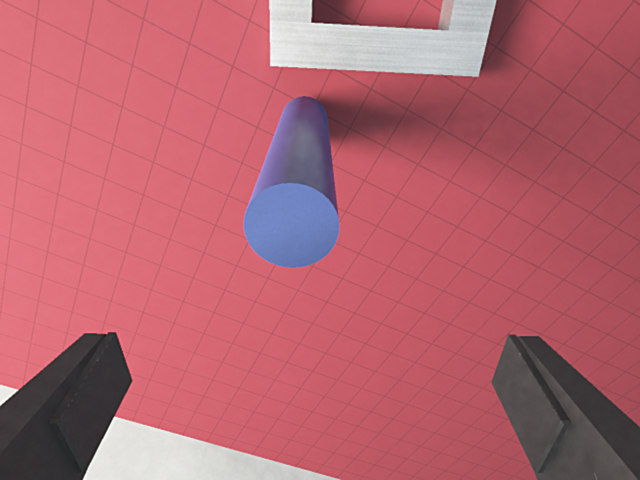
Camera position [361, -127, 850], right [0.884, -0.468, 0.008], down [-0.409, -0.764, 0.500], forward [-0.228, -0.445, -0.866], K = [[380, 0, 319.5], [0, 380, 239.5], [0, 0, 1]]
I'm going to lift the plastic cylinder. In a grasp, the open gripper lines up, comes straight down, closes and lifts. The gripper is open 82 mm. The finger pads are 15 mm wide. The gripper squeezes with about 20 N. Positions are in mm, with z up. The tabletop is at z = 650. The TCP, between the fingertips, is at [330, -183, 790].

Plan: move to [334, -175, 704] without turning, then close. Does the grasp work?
Yes

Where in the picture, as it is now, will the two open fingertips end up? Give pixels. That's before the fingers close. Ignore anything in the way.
[210, 176] and [414, 178]
